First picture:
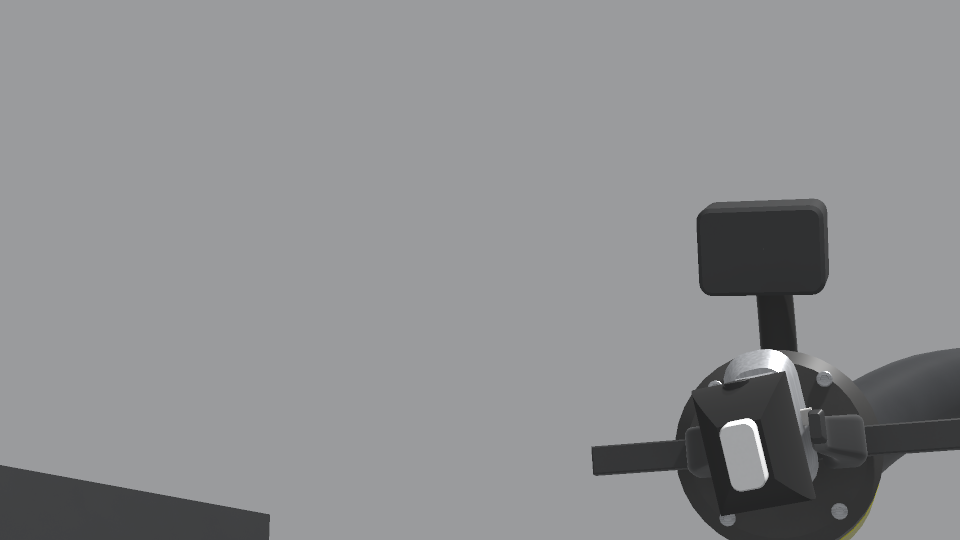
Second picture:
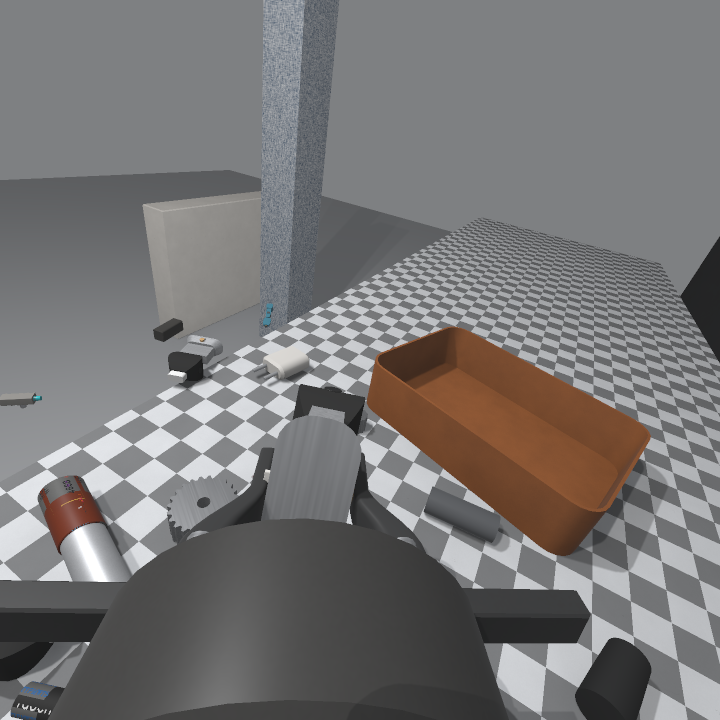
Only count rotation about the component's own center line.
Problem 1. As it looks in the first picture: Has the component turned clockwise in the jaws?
no
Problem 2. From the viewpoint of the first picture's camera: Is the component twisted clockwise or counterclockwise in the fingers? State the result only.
counterclockwise
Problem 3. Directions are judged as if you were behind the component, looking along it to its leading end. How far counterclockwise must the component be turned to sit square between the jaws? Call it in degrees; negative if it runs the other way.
7
